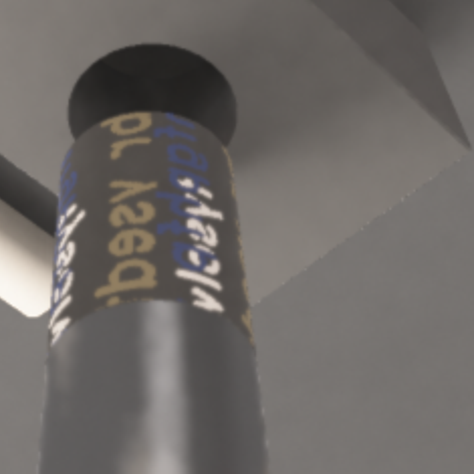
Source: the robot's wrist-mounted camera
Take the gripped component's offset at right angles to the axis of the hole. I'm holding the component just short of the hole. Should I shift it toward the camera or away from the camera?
I should shift it toward the camera.
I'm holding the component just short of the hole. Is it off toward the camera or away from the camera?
It's off away from the camera.
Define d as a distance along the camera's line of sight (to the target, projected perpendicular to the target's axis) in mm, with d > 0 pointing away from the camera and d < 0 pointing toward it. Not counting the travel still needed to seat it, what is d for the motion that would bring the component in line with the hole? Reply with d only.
-3.6
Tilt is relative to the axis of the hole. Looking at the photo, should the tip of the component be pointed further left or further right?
It should be pointed further right.
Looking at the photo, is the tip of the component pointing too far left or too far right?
It's pointing too far left.
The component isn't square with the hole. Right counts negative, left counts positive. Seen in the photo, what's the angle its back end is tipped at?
-2°
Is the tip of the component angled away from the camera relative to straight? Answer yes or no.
no
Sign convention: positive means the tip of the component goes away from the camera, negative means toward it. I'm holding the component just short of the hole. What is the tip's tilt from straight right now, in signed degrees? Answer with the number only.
-4
